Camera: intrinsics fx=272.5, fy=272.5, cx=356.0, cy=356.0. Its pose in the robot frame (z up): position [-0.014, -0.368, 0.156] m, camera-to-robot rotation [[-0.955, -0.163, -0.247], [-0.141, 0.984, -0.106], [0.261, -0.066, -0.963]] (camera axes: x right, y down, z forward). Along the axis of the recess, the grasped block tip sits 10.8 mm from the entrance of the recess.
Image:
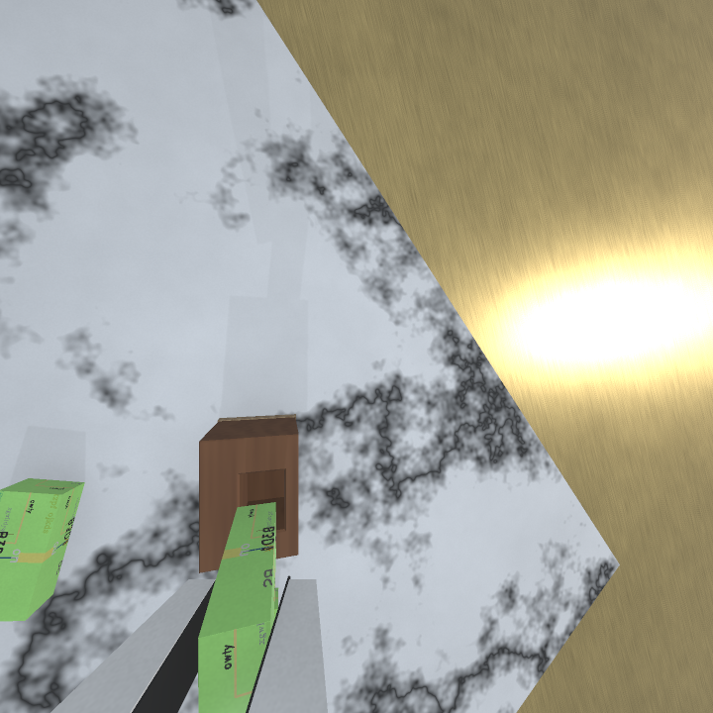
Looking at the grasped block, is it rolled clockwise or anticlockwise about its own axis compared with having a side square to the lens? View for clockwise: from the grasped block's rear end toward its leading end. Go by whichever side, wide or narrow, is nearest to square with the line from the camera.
Anticlockwise

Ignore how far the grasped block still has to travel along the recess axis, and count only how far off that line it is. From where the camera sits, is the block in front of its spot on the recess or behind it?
behind

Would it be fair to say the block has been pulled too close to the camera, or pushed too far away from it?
pushed

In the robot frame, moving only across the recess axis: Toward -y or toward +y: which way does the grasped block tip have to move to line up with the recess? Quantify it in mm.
-y, 5 mm

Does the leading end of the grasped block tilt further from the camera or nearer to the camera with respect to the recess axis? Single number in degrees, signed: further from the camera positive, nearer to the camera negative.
0.0

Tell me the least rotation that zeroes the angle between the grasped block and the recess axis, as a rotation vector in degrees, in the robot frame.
[0, 0, 0]

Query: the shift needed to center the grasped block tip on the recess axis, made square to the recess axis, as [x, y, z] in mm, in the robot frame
[-0.2, -5.2, 0.4]

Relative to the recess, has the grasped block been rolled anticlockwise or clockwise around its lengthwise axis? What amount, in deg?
Anticlockwise, 0.2°

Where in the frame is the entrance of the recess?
(262, 503)

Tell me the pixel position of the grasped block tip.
(257, 532)

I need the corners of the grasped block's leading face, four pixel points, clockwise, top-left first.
(237, 507), (276, 502), (276, 557), (237, 564)

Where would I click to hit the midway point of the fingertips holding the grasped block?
(254, 601)

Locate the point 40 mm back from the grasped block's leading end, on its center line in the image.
(241, 643)

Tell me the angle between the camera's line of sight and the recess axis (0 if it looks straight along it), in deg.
27.5°

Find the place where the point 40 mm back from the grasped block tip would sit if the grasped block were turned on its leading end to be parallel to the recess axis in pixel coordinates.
(241, 643)

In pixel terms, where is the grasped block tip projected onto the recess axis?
(260, 518)
